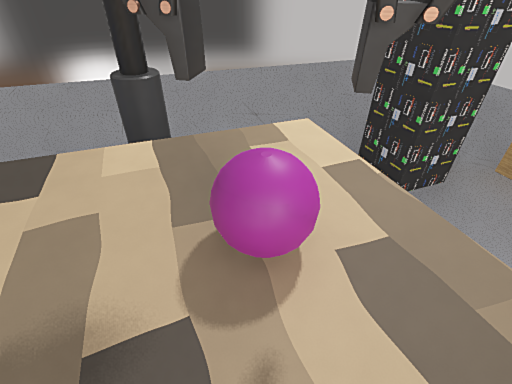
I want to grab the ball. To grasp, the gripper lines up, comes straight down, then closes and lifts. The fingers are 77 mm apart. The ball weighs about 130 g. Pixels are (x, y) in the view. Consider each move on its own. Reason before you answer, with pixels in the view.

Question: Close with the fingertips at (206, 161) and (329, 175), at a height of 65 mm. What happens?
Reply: Way in: clear.
The fingers overlap it by 9 mm from their tips.
They meet a corner or a slope.
That's too steep for friction to hold.
Answer: It slips out of the fingers as they lift.

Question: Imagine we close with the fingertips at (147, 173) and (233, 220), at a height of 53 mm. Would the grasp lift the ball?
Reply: Way in: a finger hits the ball at (247, 206).
Answer: No.
